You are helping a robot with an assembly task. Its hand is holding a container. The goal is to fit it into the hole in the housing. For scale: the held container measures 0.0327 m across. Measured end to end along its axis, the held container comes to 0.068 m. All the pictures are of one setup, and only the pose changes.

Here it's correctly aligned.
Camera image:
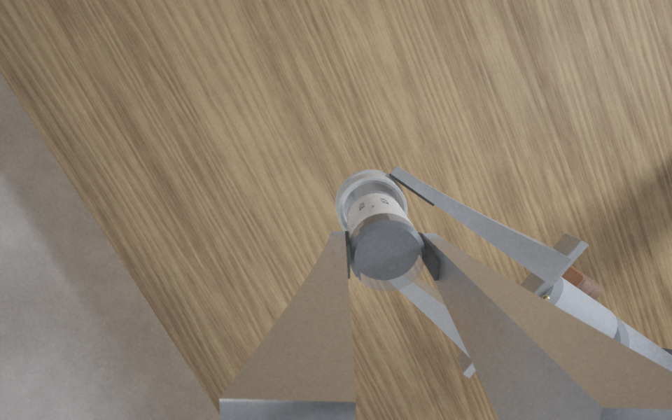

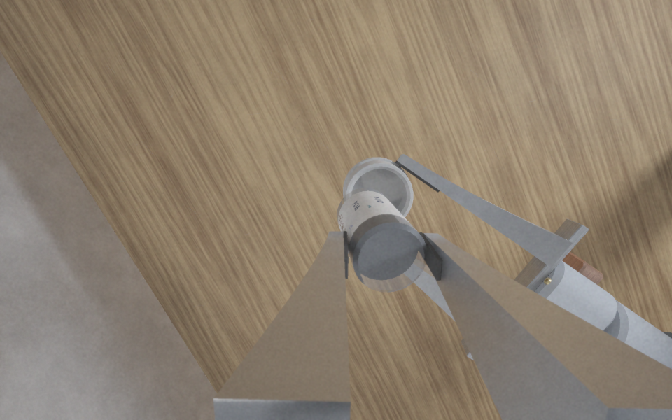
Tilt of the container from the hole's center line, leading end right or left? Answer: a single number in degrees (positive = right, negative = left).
-7
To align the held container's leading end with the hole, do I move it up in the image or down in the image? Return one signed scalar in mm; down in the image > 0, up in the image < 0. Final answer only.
-5
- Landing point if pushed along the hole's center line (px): [361, 205]
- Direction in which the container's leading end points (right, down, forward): [-0.10, -0.28, 0.95]

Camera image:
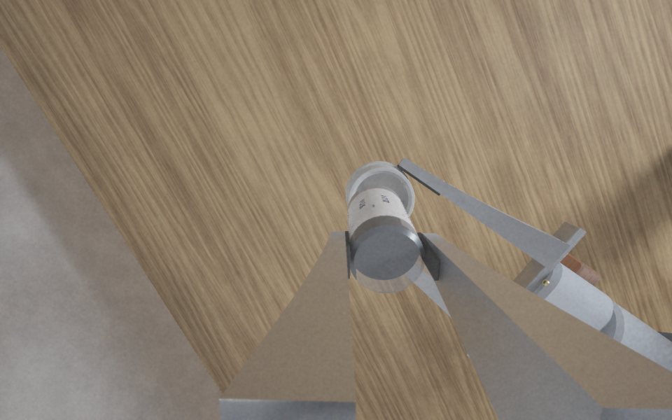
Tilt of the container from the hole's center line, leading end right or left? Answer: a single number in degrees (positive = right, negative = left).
0
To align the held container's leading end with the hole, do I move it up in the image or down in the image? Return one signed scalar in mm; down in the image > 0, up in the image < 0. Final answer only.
0
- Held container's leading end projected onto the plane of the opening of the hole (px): [371, 200]
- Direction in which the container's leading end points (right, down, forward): [0.02, -0.33, 0.94]

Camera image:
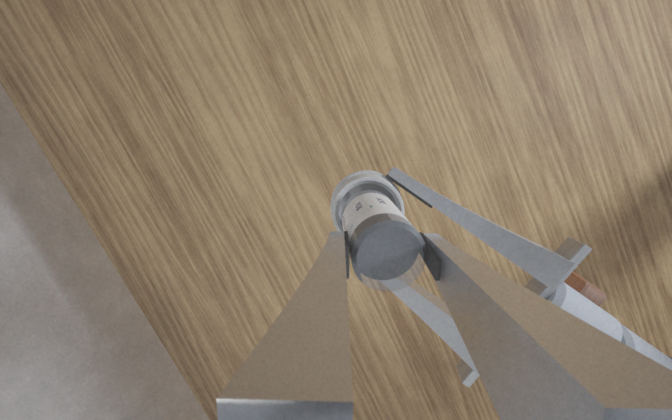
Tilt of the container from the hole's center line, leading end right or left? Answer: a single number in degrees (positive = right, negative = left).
-4
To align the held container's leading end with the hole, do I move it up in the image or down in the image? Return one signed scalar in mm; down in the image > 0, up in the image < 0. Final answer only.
-1
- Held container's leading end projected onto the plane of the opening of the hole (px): [367, 214]
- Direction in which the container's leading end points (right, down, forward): [-0.05, -0.25, 0.97]

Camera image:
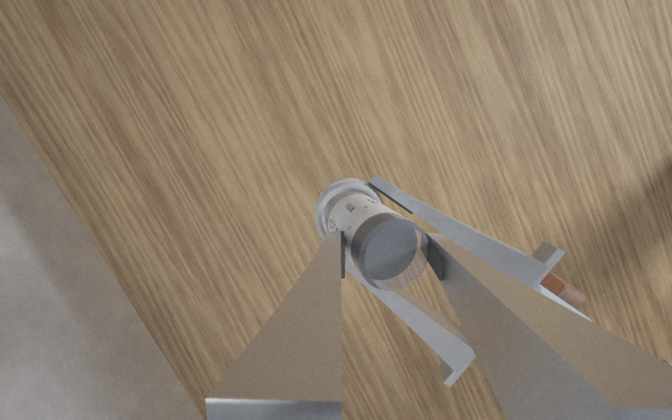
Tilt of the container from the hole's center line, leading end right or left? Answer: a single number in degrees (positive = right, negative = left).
-15
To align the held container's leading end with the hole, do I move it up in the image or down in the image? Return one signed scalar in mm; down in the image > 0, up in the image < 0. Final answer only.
4
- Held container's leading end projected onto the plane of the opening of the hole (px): [350, 212]
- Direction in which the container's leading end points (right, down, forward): [-0.25, -0.23, 0.94]

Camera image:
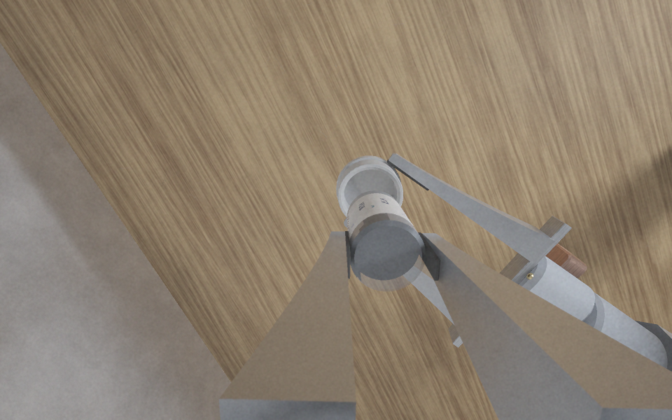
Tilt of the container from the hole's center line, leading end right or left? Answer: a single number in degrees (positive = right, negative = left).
-1
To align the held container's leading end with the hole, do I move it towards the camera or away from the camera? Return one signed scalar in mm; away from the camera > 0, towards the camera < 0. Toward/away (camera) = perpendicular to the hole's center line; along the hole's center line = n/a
-4
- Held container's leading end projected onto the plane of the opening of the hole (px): [370, 201]
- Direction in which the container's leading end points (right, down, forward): [0.01, -0.24, 0.97]
